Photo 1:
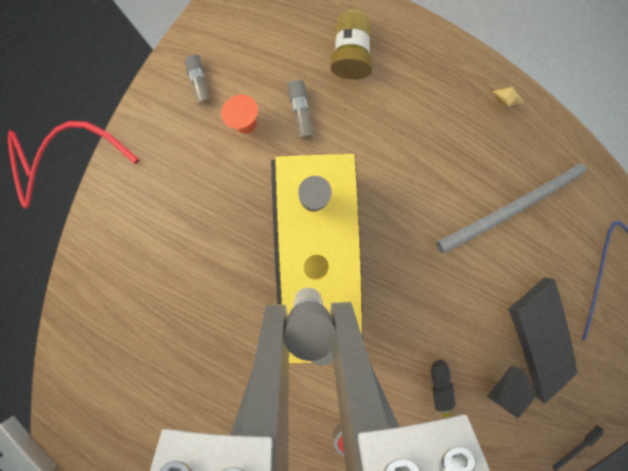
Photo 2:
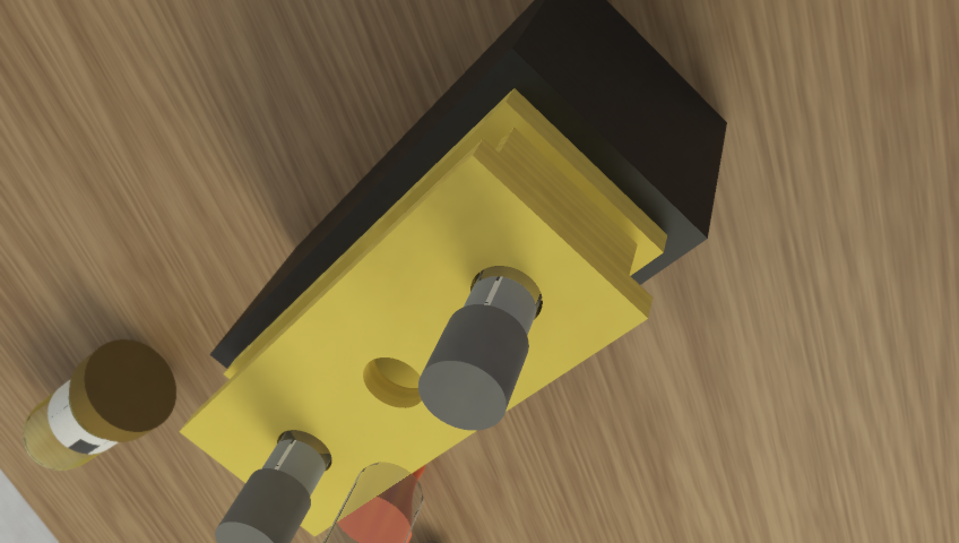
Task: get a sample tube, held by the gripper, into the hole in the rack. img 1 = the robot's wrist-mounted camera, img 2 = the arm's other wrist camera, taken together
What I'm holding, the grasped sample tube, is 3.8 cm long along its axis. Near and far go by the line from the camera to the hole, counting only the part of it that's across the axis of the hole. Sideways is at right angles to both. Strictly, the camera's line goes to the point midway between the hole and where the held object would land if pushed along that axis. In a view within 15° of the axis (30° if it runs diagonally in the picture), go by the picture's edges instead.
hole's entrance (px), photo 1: [316, 267]
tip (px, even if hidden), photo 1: [308, 300]
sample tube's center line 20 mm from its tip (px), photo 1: [309, 316]
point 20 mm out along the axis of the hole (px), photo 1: [318, 273]
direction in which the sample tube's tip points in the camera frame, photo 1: [-0.03, -0.01, 1.00]
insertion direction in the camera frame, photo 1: [-0.03, 0.00, 1.00]
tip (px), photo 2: [392, 485]
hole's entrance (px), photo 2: [393, 383]
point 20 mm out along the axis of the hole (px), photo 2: [344, 474]
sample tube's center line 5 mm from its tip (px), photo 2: [379, 513]
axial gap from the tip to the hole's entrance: 23.1 mm
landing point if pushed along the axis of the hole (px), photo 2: [445, 374]
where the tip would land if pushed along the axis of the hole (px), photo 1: [307, 288]
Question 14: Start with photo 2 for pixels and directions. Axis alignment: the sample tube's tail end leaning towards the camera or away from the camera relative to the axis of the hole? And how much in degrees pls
0°
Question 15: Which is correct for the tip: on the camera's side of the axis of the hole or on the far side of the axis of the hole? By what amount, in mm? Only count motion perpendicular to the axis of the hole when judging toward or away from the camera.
7.0 mm to the camera's side
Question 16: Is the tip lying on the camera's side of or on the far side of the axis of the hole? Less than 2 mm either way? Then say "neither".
camera's side
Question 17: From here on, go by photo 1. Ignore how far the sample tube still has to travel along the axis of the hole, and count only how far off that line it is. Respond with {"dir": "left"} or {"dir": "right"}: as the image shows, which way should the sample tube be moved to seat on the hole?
{"dir": "right"}
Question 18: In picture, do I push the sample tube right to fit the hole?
Yes
